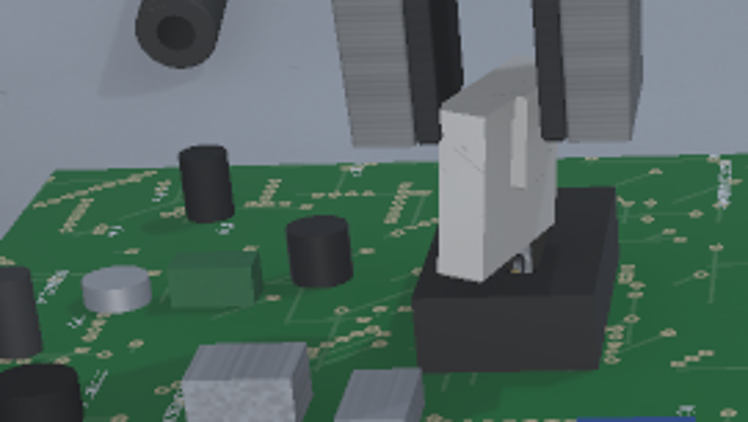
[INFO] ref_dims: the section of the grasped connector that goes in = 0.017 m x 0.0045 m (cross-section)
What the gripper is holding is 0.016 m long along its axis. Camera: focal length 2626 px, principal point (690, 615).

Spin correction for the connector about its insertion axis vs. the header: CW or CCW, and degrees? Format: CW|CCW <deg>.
CCW 17.7
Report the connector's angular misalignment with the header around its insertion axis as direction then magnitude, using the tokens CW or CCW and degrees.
CW 17.7
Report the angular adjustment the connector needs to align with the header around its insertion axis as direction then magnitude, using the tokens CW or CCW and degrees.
CCW 17.7
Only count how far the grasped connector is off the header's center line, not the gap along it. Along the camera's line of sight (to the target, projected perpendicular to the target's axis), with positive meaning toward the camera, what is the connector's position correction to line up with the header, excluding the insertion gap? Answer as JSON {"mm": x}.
{"mm": -4}
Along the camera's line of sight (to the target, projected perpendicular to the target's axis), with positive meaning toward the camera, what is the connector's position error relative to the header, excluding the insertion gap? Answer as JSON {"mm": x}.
{"mm": 4}
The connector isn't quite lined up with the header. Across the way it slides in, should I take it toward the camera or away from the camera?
away
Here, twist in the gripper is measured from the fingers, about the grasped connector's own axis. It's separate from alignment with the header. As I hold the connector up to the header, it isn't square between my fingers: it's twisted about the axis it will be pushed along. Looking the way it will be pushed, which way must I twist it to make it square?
Counterclockwise
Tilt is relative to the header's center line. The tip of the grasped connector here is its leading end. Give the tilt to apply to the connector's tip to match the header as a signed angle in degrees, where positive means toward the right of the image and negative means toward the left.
+5.5°
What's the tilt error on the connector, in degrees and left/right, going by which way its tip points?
5.5° left
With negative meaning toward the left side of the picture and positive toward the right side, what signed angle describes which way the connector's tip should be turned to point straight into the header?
+5.5°
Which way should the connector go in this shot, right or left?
It should go right.
